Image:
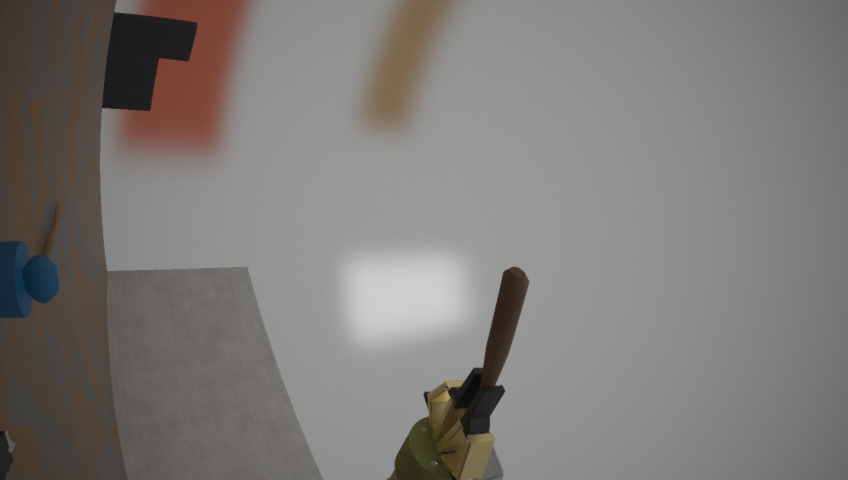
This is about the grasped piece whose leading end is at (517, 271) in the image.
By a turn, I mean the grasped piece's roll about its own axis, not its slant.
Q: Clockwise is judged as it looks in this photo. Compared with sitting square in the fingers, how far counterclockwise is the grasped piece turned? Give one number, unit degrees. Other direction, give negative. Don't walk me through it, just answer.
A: 14
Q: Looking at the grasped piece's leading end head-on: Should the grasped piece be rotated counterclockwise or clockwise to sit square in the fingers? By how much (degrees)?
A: 14° clockwise
